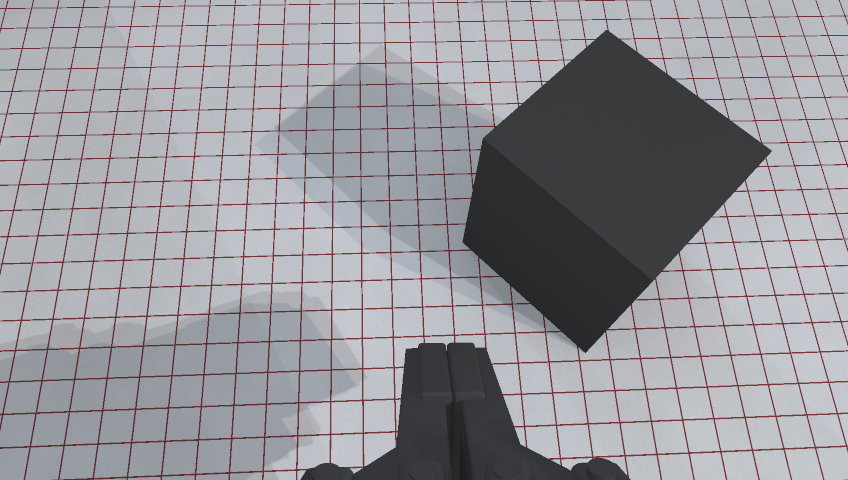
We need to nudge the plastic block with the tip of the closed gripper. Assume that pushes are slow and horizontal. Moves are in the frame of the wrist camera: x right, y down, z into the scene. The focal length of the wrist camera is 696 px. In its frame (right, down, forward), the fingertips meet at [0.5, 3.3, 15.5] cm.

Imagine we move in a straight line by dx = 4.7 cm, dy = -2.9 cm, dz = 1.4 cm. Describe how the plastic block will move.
It slides, and turns counterclockwise by about 35° (seen from above).

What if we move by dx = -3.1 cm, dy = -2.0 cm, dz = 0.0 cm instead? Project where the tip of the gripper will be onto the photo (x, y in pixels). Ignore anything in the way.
[305, 297]

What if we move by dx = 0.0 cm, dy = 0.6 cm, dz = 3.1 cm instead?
[441, 386]

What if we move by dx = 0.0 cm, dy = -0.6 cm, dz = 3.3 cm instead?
[441, 340]

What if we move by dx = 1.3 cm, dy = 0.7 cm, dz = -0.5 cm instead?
[508, 425]
